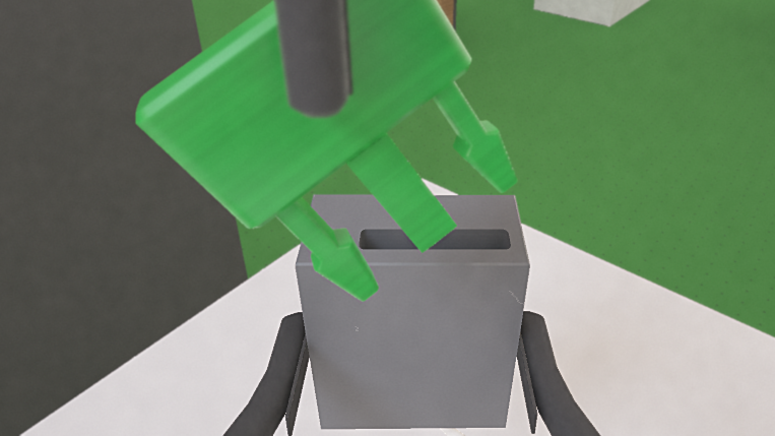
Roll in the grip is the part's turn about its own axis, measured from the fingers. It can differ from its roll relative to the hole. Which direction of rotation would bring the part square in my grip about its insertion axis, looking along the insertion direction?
Clockwise
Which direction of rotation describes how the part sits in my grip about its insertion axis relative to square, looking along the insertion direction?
Counterclockwise
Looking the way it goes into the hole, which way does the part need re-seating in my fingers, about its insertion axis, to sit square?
Clockwise
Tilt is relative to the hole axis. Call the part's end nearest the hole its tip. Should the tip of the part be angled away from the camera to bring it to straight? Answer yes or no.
no
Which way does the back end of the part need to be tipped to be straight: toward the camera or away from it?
The back end needs to be tipped away from the camera.
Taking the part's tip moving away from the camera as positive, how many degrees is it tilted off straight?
3°
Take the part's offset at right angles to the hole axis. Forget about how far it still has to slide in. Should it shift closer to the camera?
No
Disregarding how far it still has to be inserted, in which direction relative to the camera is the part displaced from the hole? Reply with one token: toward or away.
toward
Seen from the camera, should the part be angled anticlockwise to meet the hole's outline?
No
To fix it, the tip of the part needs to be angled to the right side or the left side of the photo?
It needs to be angled to the left side.
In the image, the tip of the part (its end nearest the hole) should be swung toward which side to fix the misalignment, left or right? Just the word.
left
